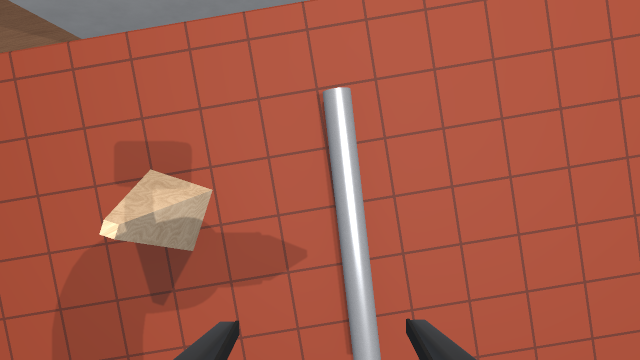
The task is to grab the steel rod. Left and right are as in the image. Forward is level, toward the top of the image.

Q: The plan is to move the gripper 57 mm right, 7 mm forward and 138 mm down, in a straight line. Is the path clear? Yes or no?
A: No

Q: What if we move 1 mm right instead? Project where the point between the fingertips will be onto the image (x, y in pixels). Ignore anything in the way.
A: (325, 326)

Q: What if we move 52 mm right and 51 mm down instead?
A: (414, 286)

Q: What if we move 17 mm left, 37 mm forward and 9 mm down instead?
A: (283, 235)

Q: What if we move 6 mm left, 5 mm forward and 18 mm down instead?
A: (309, 298)

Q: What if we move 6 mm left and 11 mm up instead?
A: (306, 339)

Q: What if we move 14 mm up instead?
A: (323, 343)

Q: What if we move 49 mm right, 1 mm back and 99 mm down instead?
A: (392, 264)
